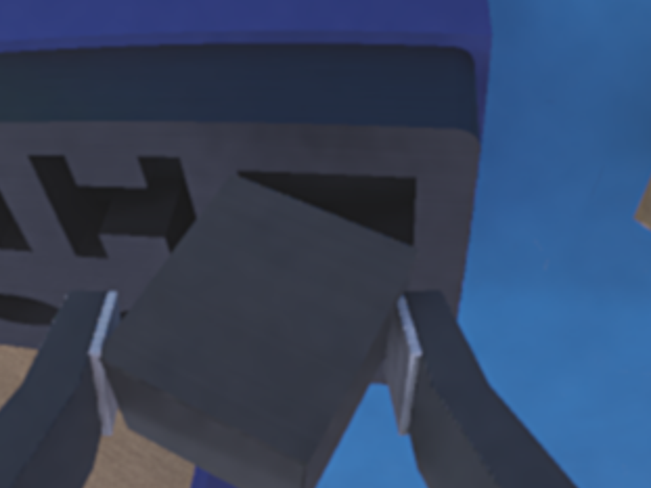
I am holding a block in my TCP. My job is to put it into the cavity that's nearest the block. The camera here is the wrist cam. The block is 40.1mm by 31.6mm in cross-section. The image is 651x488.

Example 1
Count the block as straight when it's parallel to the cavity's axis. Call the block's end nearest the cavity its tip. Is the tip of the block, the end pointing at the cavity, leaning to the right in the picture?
Yes

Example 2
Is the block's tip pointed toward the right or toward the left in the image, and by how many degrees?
Toward the right, 18°

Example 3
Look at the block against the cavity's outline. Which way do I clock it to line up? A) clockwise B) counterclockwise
B

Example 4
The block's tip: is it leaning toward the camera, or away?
toward

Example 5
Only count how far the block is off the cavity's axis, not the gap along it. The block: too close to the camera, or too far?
Too close

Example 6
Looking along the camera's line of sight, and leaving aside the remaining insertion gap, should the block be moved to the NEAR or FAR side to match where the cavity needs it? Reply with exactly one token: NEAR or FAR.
FAR
